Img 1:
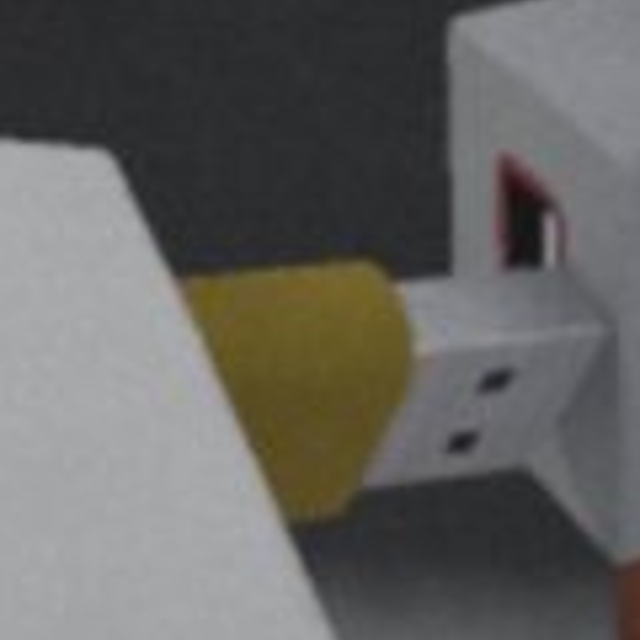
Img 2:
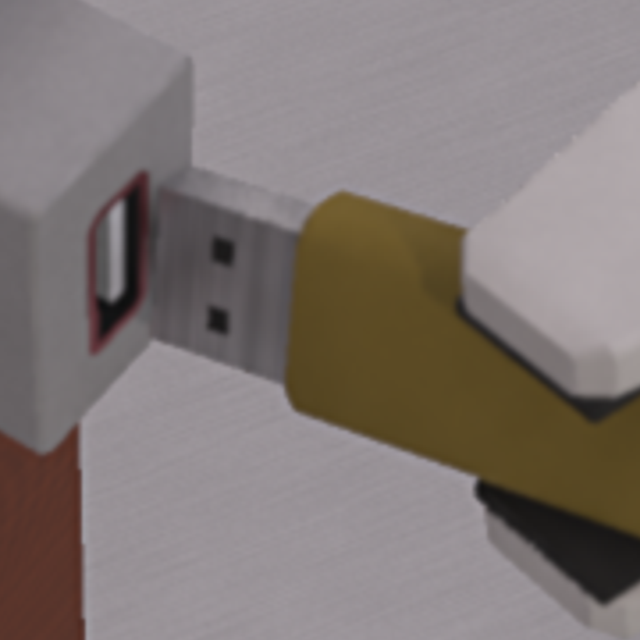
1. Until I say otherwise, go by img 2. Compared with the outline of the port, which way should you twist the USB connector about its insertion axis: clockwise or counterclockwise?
Twist it counterclockwise.
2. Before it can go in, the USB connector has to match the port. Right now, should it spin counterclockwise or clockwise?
counterclockwise
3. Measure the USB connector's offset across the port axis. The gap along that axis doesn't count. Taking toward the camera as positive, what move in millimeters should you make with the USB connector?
4.3 mm
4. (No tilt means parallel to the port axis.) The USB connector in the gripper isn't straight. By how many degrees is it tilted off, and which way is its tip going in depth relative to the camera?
8°, tip away from the camera
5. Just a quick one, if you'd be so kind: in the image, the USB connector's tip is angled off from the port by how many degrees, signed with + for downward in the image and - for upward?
+9°
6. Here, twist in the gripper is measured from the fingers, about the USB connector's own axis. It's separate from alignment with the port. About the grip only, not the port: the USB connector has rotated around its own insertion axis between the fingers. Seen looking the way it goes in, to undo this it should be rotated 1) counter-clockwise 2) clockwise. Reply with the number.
1
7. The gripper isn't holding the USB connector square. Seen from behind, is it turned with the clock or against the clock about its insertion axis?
It's turned with the clock.
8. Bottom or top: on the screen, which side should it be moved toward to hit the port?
bottom
